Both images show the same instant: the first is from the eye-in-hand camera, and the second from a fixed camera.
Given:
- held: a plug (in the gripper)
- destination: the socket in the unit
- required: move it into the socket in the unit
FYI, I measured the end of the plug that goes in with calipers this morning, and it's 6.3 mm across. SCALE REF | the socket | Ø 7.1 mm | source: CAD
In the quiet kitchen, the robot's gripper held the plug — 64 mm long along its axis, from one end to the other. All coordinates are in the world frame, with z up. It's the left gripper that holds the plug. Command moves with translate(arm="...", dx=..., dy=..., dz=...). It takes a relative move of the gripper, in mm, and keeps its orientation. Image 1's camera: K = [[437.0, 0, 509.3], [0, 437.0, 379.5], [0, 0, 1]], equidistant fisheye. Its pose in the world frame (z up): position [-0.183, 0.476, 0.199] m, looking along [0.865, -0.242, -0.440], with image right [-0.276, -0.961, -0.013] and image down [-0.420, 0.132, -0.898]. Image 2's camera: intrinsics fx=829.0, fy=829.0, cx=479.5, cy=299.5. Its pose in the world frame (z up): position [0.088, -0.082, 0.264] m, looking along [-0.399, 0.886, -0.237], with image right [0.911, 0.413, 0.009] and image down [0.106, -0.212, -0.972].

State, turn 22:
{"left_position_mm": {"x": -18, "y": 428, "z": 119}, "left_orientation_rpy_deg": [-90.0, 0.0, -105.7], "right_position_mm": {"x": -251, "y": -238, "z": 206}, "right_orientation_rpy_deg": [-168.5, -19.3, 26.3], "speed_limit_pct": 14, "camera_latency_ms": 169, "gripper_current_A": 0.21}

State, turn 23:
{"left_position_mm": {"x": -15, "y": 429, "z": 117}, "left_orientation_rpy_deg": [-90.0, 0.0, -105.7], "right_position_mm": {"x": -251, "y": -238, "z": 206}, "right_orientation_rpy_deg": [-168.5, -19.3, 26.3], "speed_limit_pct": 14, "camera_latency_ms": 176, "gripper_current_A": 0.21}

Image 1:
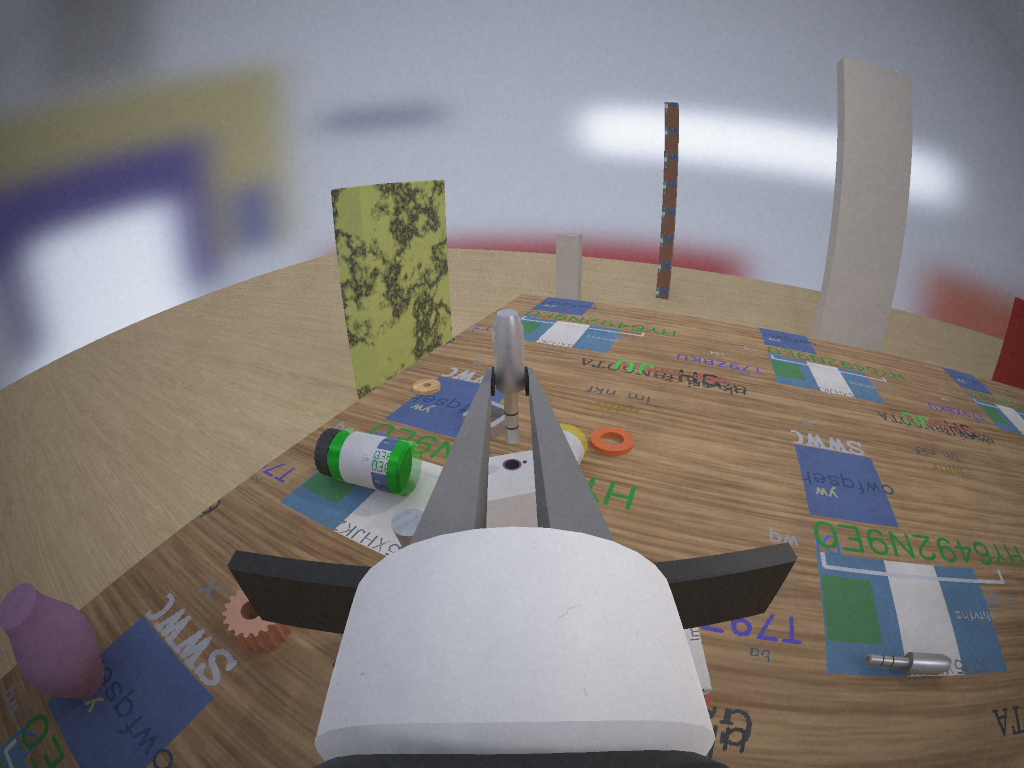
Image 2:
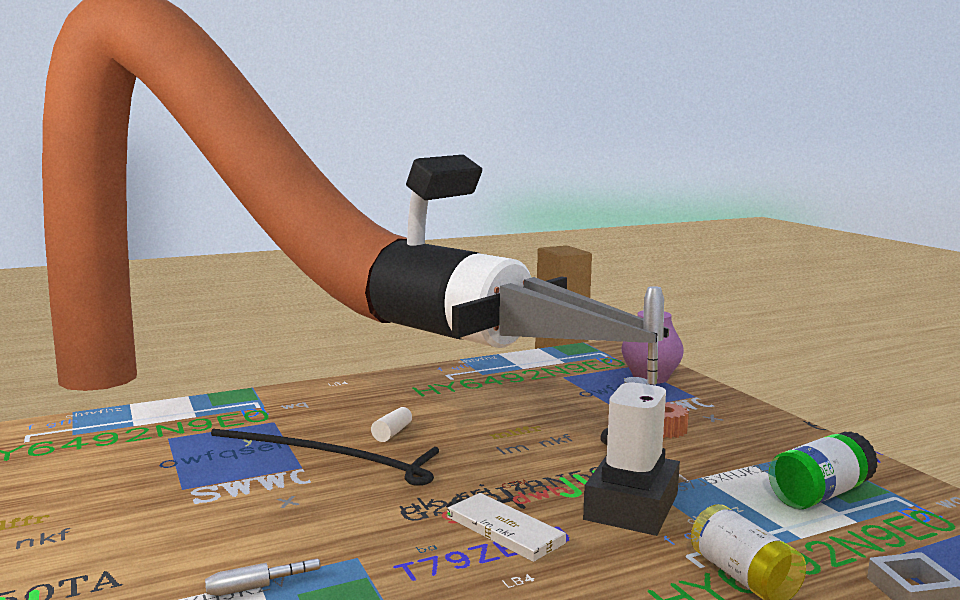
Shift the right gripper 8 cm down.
translate(arm="right", dx=0, dy=0, dz=-80)
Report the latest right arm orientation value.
[-168.5, -19.3, 26.3]
